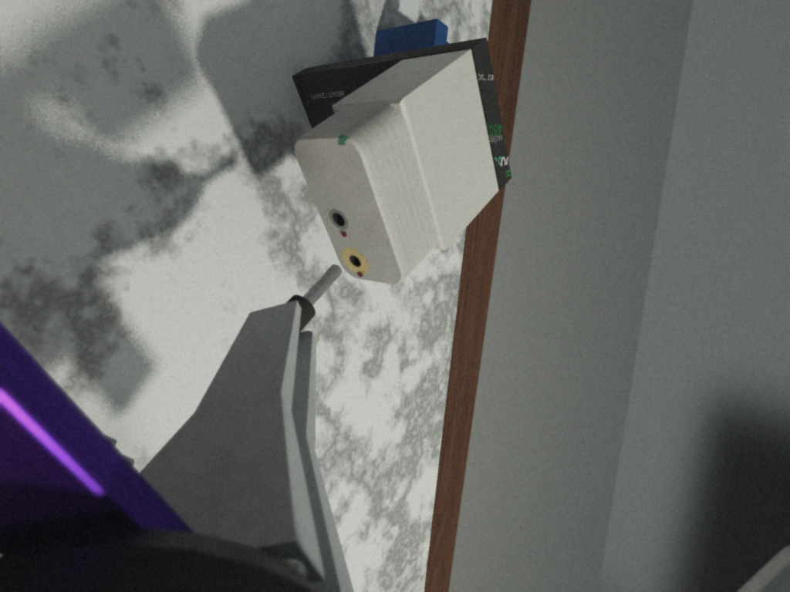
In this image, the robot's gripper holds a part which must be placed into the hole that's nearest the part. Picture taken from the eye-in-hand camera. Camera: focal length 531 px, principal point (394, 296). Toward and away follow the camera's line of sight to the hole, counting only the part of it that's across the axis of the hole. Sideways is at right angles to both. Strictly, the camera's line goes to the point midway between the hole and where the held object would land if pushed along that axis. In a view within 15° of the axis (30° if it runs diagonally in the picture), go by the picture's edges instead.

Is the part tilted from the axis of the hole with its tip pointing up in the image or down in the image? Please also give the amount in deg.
3.7 degrees up
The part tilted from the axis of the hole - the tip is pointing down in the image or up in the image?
up
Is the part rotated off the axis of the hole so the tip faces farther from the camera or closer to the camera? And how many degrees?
1.9 degrees farther
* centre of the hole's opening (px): (355, 261)
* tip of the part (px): (337, 268)
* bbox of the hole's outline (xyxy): [349, 255, 361, 266]
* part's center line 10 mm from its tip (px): (319, 288)
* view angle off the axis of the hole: 55.2 degrees
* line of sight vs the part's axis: 55.3 degrees
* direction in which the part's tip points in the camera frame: [0.49, -0.64, 0.59]
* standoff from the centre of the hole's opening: 7.0 mm
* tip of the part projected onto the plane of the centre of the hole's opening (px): (351, 255)
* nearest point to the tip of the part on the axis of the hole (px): (341, 273)
